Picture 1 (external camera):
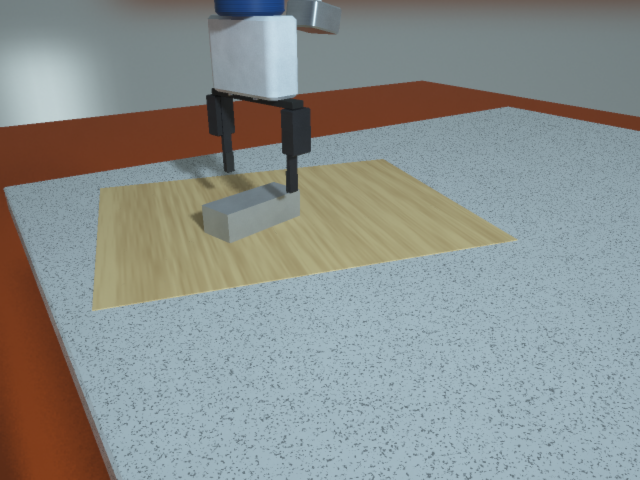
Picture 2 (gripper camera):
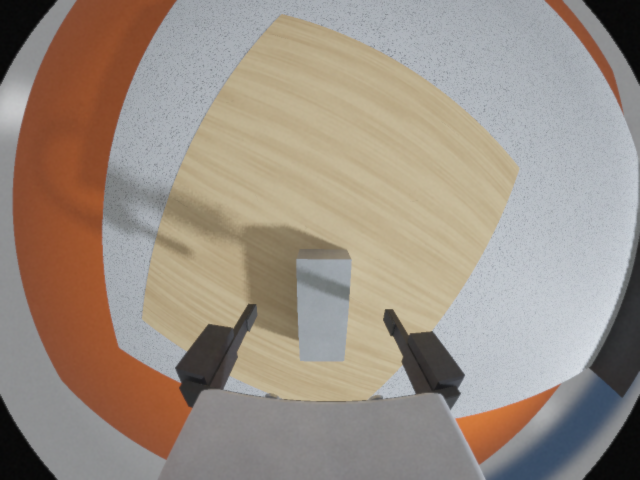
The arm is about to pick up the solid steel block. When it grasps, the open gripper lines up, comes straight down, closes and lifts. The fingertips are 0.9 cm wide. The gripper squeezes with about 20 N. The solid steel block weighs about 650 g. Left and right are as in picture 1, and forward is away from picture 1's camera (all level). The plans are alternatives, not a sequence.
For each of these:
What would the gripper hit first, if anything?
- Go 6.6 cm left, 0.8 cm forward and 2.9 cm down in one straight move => The solid steel block
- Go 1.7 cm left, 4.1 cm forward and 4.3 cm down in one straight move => The solid steel block
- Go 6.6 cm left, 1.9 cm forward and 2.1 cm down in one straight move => The solid steel block
